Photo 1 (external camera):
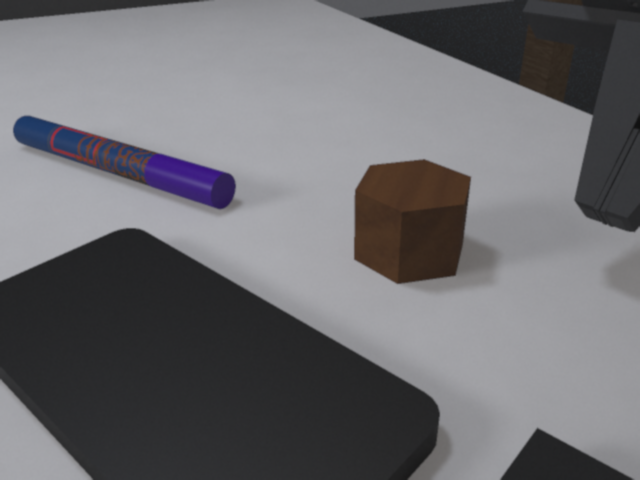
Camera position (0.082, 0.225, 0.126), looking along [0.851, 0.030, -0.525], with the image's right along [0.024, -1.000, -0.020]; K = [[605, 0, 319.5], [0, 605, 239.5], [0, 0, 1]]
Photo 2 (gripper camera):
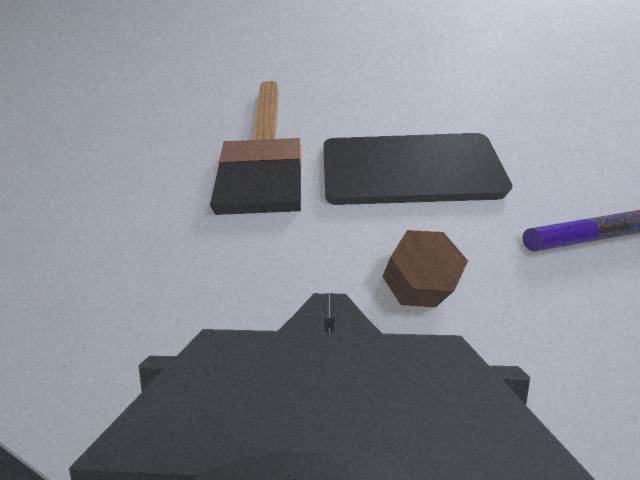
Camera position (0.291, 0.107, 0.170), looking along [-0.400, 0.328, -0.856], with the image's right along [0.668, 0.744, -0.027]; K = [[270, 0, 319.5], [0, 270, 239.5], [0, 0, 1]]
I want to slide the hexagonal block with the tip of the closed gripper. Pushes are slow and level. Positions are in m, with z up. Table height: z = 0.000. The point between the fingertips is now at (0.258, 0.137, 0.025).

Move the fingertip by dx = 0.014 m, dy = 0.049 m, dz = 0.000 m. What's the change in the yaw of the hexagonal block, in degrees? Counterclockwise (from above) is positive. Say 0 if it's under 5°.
0

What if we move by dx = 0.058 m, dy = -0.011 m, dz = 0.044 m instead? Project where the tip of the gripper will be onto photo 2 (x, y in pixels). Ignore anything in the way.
(432, 426)

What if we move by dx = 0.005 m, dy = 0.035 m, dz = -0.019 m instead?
(375, 286)

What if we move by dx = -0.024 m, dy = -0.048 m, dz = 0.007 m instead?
(227, 331)

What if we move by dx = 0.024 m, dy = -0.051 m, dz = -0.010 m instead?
(284, 421)

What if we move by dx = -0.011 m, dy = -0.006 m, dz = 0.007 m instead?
(308, 295)

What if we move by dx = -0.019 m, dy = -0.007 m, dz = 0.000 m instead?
(298, 290)

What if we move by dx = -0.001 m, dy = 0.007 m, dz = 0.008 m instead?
(338, 292)
